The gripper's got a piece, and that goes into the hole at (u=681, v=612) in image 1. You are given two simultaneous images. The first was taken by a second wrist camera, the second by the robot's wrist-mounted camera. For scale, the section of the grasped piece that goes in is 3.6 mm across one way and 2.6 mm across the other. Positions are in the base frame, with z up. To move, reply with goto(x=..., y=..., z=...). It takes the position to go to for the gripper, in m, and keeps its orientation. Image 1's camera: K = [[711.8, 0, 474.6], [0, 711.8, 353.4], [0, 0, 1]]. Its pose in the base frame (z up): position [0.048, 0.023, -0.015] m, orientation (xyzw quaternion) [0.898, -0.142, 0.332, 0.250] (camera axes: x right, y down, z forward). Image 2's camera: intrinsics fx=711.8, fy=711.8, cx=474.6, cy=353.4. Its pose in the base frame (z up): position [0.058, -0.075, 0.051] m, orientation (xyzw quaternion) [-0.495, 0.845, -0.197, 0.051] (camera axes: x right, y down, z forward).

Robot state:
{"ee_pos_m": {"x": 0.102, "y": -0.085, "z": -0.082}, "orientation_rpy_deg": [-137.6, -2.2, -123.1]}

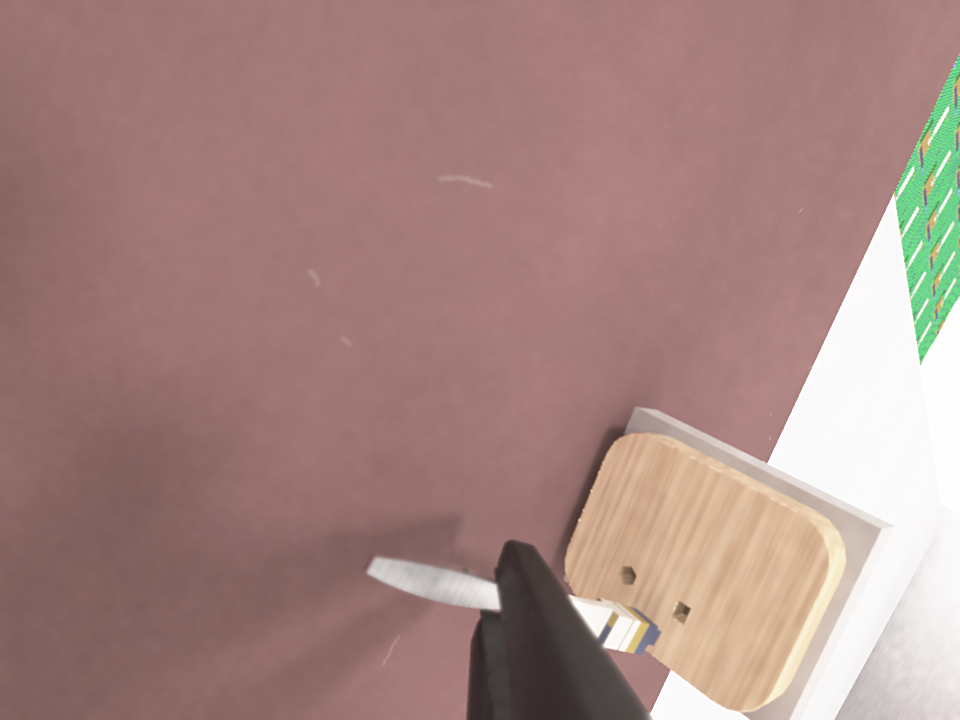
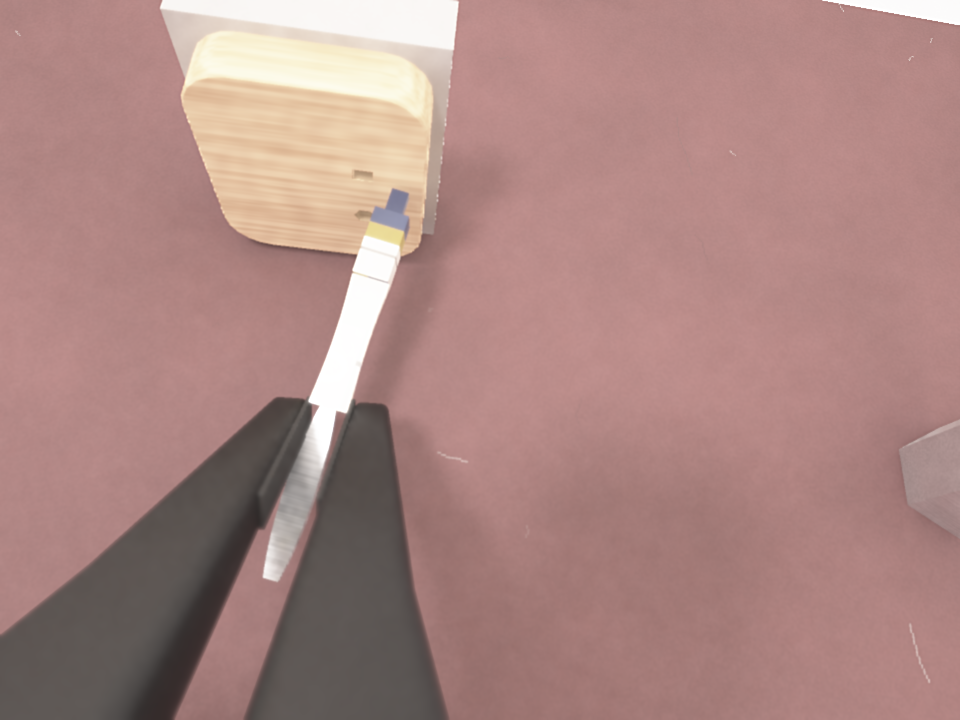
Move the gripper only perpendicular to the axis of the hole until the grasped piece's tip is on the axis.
goto(x=0.106, y=-0.079, z=-0.079)

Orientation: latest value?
[-137.6, -2.2, -123.1]

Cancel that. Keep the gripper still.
goto(x=0.102, y=-0.085, z=-0.082)
